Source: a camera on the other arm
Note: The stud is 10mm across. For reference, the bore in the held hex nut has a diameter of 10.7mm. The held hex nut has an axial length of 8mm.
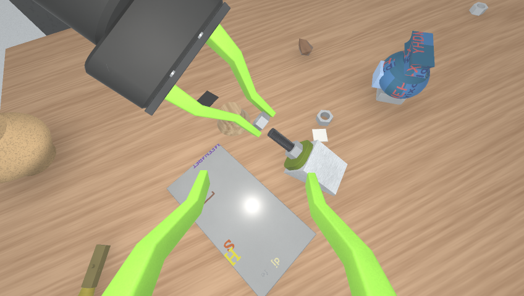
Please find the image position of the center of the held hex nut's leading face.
(264, 124)
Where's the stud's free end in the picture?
(270, 131)
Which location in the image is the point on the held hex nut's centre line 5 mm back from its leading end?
(260, 121)
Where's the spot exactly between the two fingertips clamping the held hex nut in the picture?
(264, 124)
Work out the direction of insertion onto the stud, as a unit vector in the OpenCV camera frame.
[0.78, 0.56, 0.28]
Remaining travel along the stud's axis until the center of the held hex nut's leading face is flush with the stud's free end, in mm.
8.4 mm
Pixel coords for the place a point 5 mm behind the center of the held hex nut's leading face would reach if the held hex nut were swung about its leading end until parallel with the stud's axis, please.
(260, 121)
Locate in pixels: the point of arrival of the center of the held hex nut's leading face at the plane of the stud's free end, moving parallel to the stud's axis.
(271, 129)
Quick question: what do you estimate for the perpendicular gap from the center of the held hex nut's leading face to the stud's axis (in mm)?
3.7
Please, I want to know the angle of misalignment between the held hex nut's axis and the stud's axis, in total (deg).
0
